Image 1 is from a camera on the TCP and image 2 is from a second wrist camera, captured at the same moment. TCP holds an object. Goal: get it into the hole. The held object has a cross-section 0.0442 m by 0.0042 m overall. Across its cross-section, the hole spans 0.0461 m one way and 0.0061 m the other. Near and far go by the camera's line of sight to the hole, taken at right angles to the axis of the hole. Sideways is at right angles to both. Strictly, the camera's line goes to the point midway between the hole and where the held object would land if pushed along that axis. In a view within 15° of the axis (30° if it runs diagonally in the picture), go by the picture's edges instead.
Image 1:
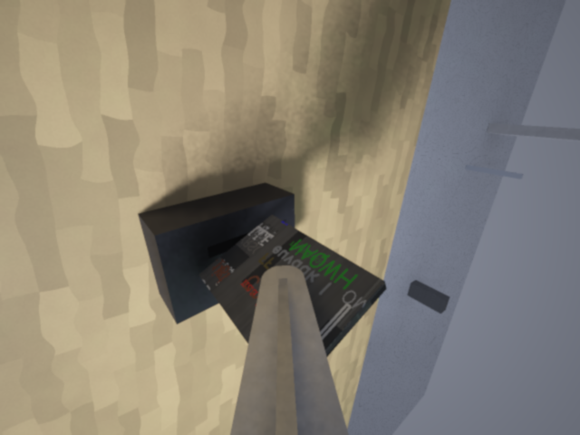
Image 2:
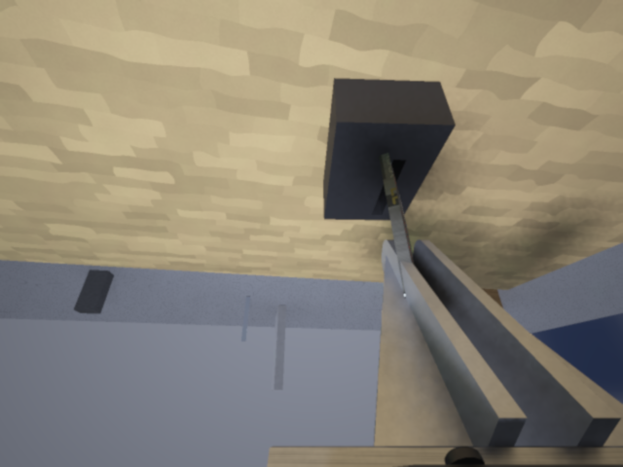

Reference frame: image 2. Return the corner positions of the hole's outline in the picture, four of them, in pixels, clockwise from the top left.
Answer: (393, 159), (406, 159), (381, 214), (371, 214)
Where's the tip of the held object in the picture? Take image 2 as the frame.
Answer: (392, 185)
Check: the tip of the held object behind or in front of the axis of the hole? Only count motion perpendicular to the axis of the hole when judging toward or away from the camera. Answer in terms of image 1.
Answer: in front
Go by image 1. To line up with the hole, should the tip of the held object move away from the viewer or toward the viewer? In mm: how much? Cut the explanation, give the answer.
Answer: away, 5.7 mm
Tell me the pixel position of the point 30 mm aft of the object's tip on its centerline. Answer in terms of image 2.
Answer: (403, 238)
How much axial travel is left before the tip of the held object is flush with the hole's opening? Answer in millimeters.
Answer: 3.6 mm
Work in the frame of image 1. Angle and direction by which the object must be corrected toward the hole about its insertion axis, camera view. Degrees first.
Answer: 25° clockwise
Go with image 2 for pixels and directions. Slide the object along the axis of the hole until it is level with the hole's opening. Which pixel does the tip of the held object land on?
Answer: (391, 179)
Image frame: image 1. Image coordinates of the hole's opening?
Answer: (251, 237)
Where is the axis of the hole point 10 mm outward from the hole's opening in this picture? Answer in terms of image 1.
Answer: (262, 244)
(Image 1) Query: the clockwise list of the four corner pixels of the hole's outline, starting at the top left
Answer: (207, 247), (286, 219), (286, 228), (209, 258)
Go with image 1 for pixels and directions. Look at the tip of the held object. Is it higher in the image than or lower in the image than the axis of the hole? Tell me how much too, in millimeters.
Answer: lower, 6.8 mm
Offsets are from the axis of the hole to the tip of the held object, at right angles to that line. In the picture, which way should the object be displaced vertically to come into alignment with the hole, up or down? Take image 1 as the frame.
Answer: Up
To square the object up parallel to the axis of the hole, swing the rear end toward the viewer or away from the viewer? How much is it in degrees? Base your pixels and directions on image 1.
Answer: away, 2 deg
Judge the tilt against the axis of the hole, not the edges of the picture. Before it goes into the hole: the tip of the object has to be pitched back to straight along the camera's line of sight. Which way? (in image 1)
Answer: Toward the lens
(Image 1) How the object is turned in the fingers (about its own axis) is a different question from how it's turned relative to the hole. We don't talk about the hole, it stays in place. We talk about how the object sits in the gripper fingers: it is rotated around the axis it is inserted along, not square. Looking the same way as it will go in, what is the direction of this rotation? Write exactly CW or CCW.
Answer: CCW
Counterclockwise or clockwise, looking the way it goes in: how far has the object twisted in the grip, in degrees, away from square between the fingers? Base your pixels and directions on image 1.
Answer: counterclockwise, 23 degrees
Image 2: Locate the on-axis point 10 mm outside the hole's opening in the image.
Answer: (389, 206)
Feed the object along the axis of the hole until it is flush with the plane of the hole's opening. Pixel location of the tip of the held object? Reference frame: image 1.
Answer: (235, 242)
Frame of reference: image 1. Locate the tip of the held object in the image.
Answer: (239, 245)
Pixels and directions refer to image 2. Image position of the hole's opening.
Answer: (386, 190)
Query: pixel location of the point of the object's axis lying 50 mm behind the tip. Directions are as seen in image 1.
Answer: (305, 304)
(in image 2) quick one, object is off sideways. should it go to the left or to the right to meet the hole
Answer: to the left
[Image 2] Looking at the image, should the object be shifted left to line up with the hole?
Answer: Yes
